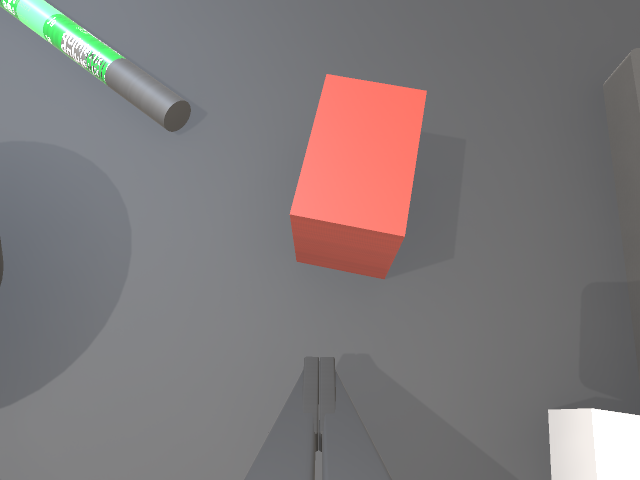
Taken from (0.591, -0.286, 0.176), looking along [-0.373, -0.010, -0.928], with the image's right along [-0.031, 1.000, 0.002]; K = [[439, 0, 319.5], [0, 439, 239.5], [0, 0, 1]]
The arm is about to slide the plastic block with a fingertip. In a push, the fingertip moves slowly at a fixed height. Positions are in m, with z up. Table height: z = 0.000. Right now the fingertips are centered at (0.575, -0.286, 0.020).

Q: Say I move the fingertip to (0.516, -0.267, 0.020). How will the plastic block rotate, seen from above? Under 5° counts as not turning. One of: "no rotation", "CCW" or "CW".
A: CCW
